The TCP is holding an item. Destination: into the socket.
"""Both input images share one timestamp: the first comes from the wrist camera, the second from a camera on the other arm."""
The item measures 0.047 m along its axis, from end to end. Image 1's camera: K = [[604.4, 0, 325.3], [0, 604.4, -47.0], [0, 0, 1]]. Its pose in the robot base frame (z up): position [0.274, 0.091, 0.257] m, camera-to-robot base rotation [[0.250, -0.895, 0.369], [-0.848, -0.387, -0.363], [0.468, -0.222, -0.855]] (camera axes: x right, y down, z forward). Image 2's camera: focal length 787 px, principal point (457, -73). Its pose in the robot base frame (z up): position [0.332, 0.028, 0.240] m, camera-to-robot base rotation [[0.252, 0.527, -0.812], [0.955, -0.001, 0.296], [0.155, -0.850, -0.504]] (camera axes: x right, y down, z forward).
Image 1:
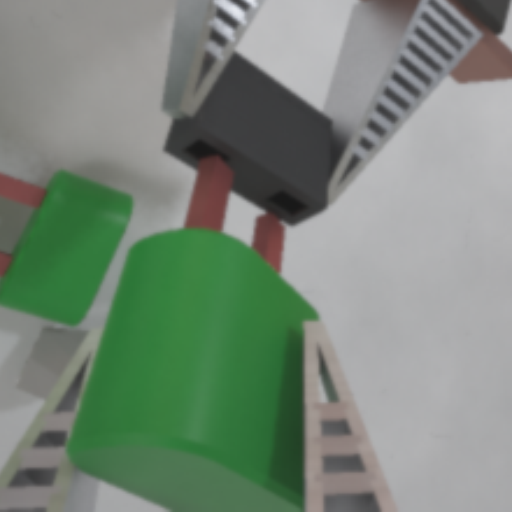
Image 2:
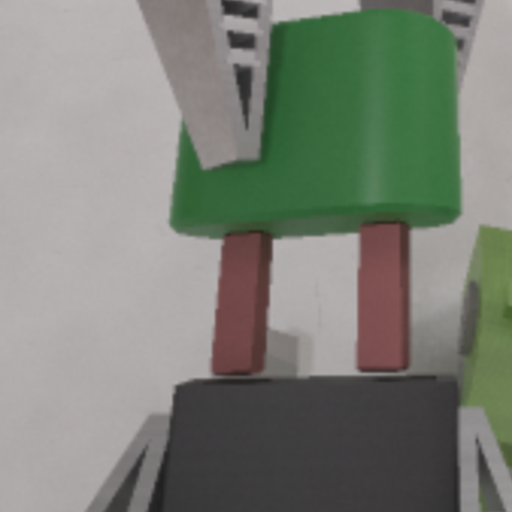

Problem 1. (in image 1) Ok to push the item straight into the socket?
Not yet. Turn the item 18.6 deg counterclockwise, as seen from its back end. Move the item 3.9 mm towards the camera. Then guide it straight in.
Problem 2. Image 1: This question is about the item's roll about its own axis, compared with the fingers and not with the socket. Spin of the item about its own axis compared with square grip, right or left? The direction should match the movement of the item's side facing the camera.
Left
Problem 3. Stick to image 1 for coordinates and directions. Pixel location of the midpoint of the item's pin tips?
(245, 193)
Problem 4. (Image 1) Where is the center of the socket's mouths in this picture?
(248, 180)
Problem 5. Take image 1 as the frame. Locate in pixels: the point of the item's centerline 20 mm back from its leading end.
(228, 293)
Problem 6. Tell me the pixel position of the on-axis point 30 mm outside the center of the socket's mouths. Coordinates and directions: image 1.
(219, 340)
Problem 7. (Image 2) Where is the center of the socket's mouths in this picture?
(321, 379)
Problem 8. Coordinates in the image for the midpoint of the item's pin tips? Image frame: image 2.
(308, 373)
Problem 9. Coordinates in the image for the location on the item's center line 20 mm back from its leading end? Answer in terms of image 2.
(315, 218)
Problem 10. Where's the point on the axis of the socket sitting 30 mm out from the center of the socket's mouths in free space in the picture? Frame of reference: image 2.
(334, 149)
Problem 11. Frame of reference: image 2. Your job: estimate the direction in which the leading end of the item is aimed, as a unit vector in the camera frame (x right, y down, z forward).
[0.03, 0.89, -0.45]
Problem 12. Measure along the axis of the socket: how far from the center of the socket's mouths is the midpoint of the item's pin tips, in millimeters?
0.5 mm
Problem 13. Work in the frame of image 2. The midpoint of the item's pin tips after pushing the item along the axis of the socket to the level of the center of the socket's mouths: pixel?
(308, 377)
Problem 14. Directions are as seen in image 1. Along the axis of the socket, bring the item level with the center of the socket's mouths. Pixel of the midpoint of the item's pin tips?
(246, 190)
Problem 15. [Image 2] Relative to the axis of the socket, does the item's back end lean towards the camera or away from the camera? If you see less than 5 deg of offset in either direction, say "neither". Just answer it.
neither
